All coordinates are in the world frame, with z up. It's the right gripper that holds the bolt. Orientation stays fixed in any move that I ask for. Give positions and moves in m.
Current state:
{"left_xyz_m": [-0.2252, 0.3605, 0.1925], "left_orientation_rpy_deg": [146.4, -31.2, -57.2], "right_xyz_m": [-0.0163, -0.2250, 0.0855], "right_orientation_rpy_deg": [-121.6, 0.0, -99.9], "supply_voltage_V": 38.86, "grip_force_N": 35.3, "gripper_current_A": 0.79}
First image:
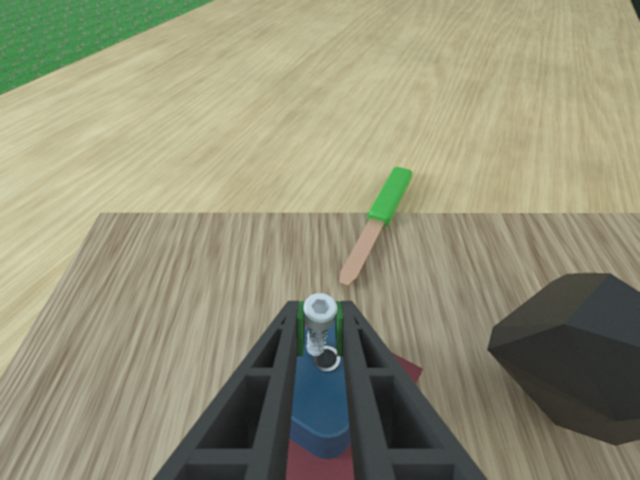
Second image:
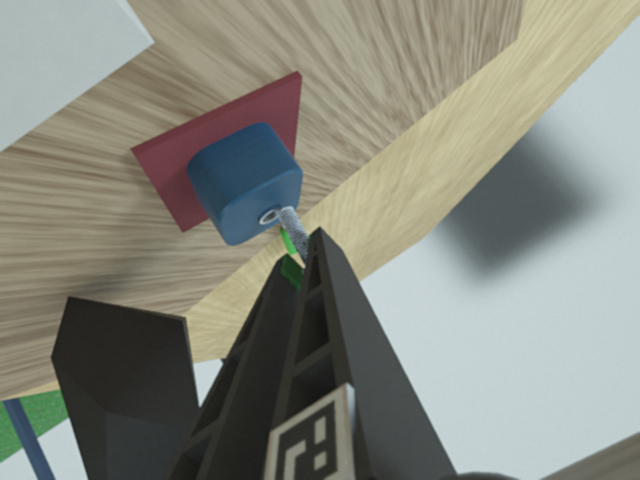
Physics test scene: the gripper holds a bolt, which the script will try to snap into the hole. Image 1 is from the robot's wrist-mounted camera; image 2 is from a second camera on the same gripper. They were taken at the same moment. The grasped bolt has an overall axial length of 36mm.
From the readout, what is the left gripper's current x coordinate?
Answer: -0.2252 m
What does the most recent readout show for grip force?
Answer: 35.3 N
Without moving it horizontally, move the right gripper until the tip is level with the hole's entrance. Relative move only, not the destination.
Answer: [0.0000, 0.0000, -0.0006]
